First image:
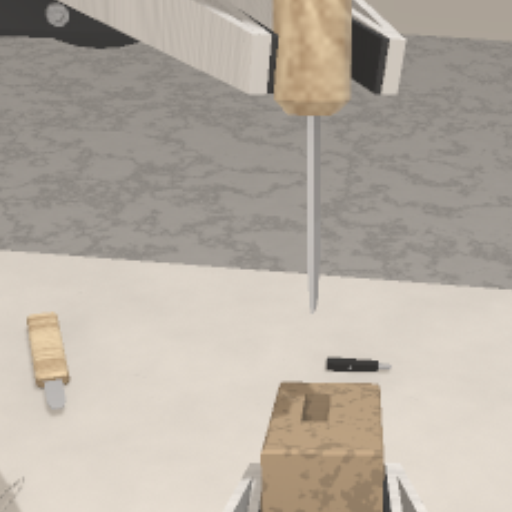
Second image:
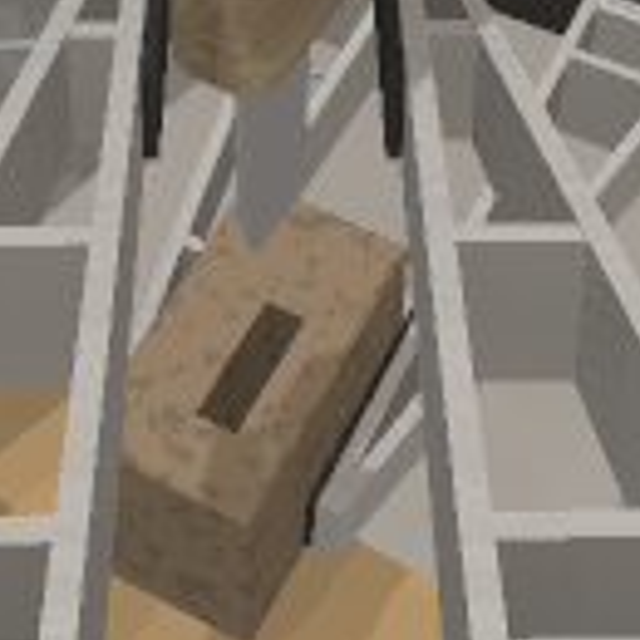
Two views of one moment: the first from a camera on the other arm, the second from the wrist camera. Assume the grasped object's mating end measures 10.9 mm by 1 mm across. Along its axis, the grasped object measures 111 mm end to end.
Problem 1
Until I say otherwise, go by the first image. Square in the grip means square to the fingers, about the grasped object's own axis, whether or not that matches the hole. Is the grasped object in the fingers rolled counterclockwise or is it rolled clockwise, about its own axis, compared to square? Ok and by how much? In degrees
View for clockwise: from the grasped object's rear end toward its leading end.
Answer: clockwise, 31°
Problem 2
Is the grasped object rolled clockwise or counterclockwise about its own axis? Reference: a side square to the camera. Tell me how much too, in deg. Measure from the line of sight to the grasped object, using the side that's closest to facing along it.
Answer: clockwise, 6°
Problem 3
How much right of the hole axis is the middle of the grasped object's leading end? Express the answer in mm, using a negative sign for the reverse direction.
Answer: -0.4
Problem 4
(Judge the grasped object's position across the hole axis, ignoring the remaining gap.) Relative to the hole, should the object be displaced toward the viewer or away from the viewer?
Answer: Away from the viewer
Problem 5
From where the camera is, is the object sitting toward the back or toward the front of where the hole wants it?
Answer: front
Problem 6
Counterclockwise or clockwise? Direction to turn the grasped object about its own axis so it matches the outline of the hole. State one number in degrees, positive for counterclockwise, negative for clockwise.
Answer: 3
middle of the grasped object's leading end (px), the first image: x=314, y=309
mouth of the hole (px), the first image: x=316, y=407
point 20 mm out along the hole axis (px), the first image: x=316, y=294
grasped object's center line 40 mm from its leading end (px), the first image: x=313, y=44
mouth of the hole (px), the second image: x=251, y=365
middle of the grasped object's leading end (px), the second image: x=272, y=227
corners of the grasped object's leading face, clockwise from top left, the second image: x=288, y=201, x=293, y=203, x=257, y=253, x=252, y=251
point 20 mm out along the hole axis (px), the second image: x=249, y=249
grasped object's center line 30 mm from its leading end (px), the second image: x=272, y=20
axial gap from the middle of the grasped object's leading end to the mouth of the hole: 18.5 mm
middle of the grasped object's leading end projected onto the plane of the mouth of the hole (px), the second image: x=273, y=334
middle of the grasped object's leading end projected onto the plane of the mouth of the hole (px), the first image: x=314, y=415
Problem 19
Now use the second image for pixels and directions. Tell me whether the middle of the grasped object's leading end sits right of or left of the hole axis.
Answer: right
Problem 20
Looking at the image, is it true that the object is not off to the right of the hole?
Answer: No
